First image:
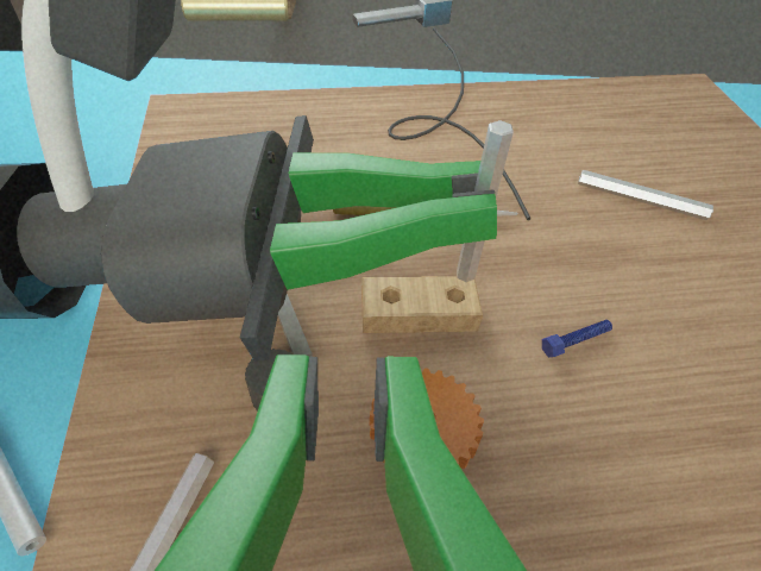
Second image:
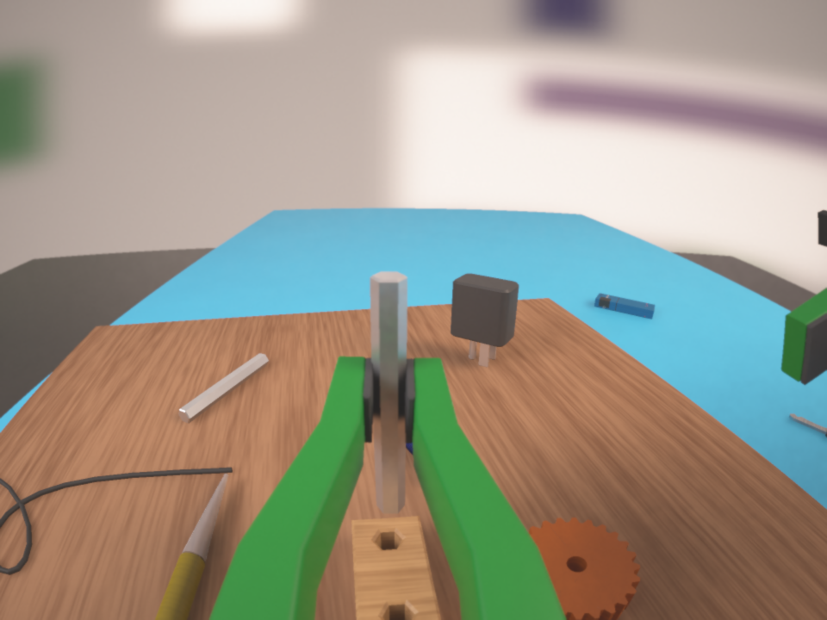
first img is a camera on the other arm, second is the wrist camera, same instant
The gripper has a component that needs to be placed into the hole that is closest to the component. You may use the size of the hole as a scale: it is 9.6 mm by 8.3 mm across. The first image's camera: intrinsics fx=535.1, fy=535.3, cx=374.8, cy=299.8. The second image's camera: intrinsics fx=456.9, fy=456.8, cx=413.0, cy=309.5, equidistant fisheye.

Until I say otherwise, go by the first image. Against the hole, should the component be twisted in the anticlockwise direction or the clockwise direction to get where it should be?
anticlockwise
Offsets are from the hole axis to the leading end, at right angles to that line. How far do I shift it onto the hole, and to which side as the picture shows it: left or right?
2.1 mm to the left
